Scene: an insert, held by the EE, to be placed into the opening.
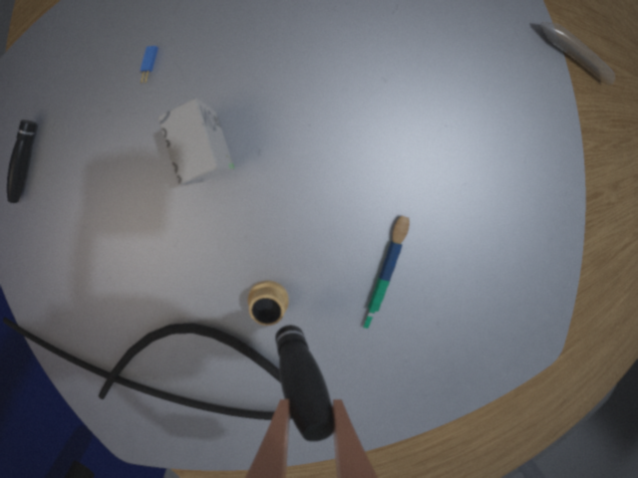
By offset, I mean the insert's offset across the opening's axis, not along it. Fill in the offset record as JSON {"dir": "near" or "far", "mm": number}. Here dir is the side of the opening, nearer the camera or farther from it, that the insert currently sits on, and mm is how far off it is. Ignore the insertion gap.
{"dir": "far", "mm": 6}
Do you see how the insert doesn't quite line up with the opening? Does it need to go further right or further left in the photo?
It needs to go further left.
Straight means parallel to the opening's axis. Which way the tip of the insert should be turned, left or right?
It should be turned to the right.
